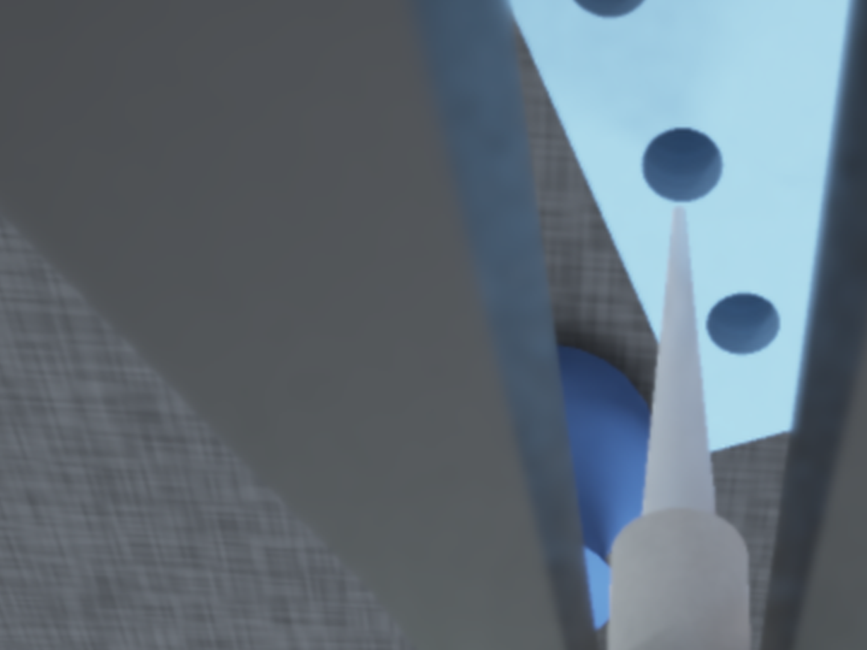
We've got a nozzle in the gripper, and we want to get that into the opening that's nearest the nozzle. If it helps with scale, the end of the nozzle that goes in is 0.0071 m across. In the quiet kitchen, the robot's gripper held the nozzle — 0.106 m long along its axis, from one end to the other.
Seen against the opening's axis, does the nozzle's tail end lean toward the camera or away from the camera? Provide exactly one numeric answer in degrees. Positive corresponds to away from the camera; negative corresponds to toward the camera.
0
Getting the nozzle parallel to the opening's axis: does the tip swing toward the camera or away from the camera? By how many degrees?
0°
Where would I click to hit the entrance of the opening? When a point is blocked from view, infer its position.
(682, 165)
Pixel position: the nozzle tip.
(679, 211)
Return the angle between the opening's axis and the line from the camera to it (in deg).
33°
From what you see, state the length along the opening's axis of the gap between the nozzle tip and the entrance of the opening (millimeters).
8.1 mm
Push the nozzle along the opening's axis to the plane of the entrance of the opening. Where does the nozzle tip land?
(679, 165)
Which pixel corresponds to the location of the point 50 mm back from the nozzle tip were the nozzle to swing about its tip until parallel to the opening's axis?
(679, 563)
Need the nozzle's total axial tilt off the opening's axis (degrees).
0°
